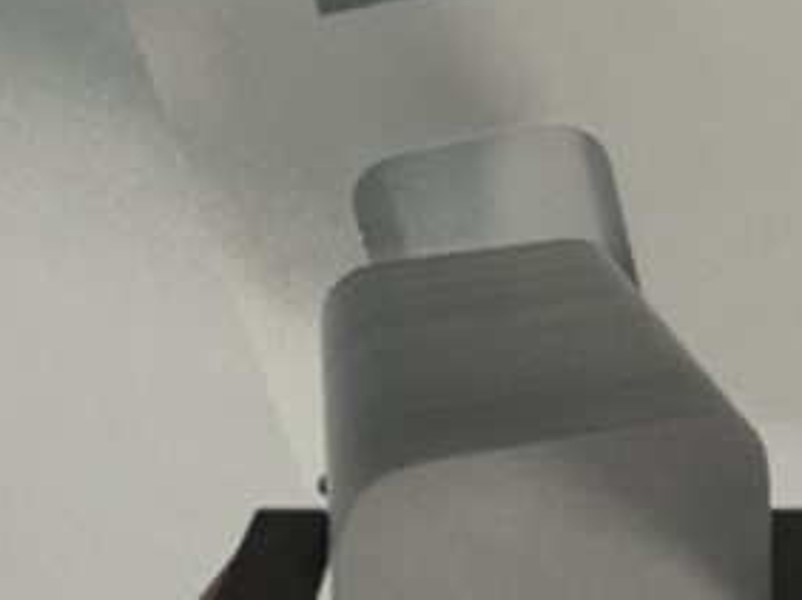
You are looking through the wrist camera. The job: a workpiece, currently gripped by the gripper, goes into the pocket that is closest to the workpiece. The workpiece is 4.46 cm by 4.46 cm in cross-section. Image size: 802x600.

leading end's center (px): (477, 397)
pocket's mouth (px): (499, 256)
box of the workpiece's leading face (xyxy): [316, 231, 624, 573]
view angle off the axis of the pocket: 36°
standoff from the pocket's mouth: 42.3 mm
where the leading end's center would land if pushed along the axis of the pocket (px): (491, 227)

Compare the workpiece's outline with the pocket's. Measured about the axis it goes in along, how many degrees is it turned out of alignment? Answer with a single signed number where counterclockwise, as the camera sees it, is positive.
-13 degrees

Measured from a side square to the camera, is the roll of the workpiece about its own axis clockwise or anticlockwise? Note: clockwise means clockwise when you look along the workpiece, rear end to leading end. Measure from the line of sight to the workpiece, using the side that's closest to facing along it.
clockwise

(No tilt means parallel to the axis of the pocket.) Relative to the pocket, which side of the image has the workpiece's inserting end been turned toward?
Left

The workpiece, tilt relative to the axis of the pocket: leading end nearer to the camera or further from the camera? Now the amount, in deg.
15° further

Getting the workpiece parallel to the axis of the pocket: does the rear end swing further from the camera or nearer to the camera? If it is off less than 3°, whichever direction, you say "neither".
further

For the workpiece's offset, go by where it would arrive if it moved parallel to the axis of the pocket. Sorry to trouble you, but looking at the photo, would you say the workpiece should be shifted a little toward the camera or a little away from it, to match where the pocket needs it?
away

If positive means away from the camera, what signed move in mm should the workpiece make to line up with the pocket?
+6.1 mm
